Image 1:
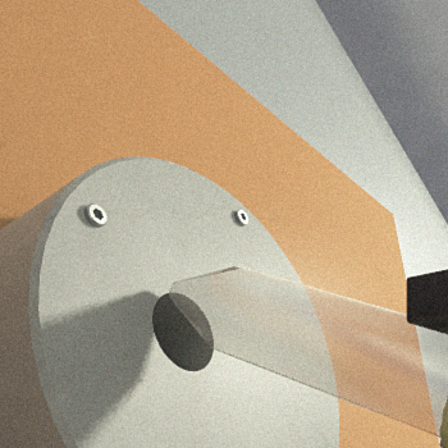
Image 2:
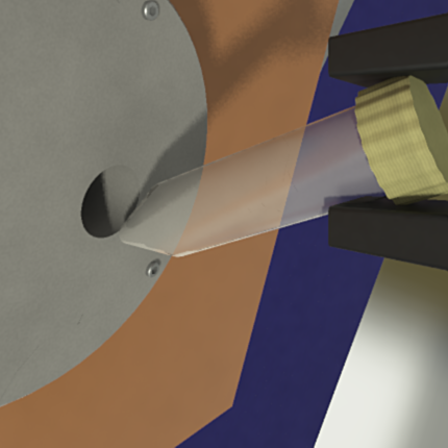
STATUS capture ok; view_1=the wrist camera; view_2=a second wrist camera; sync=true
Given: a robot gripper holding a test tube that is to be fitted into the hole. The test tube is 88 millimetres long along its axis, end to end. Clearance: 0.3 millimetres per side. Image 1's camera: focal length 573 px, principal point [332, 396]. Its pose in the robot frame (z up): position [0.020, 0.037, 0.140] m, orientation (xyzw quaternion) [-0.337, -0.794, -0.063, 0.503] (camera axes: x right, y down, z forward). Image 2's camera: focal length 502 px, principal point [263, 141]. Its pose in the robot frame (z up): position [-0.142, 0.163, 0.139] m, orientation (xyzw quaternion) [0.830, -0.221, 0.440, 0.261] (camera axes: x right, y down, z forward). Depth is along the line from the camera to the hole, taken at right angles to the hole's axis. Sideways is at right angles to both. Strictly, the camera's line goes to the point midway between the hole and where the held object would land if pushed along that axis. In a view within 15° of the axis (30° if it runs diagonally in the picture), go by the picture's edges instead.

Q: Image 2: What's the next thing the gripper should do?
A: Swing the test tube's tail end 29° down in the image and 15° away from the camera, pivoting on its tip. Shift the test tube 6.6 mm up in the image and 7.2 mm towards the camera. Then slide it straight in.
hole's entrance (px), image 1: [184, 331]
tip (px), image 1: [176, 291]
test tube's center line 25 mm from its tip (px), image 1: [254, 317]
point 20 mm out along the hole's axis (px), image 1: [245, 306]
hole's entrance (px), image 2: [112, 201]
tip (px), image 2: [125, 234]
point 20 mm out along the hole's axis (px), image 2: [167, 224]
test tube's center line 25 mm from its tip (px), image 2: [193, 211]
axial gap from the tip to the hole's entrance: 3.4 mm
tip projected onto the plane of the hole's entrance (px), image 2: [117, 230]
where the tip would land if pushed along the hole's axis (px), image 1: [167, 295]
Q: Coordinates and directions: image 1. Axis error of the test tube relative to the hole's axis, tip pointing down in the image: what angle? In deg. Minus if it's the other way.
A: -30
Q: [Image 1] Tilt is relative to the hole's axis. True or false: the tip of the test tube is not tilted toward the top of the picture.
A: False
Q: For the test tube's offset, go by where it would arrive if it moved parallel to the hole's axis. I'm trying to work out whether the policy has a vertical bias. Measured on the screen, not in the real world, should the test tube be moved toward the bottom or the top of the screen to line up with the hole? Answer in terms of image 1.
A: Bottom
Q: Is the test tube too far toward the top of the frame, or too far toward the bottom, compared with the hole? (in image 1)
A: Too far toward the top
